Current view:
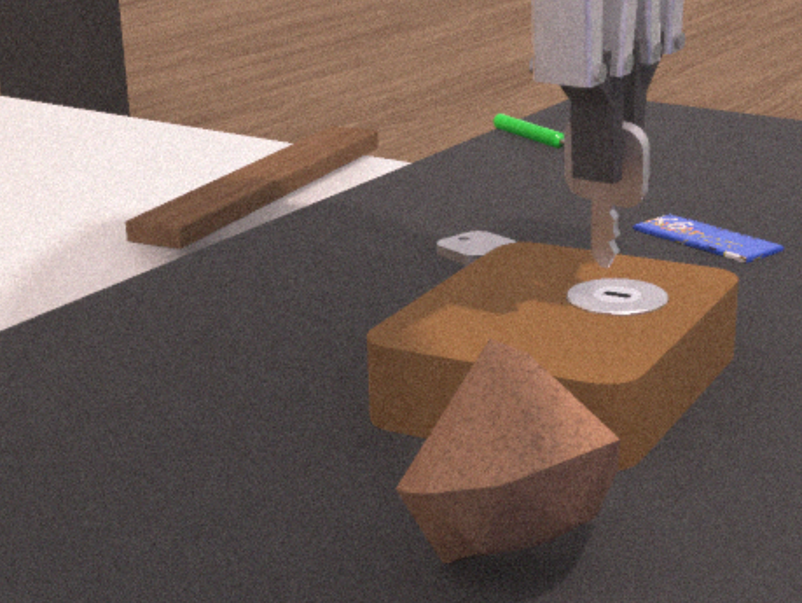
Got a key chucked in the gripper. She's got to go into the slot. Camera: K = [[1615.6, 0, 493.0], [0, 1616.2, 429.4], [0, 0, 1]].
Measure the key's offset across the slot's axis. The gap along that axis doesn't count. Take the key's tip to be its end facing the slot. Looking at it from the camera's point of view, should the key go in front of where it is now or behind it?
behind

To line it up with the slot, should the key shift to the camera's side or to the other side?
the other side

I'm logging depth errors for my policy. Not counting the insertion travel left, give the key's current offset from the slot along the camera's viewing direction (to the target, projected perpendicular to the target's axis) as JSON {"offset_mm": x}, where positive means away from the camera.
{"offset_mm": -3}

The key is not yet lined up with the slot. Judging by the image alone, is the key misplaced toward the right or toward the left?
Toward the left

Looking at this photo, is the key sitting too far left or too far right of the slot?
It's sitting too far left.

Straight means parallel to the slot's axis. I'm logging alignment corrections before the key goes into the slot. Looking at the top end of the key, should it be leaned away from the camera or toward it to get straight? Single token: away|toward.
away

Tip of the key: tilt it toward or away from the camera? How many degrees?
Toward, 13.4°

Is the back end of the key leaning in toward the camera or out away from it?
toward
